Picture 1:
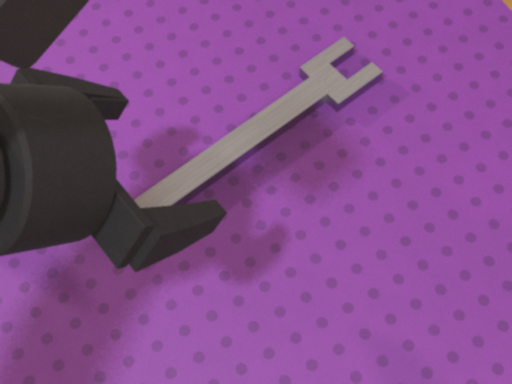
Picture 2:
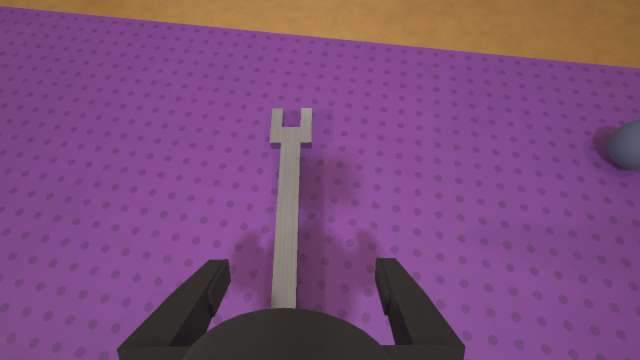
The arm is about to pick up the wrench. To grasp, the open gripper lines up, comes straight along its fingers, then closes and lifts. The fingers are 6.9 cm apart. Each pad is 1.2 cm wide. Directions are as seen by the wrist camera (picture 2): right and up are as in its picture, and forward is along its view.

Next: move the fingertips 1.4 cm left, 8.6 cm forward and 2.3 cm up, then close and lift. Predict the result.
It's held firmly, and lifts cleanly.
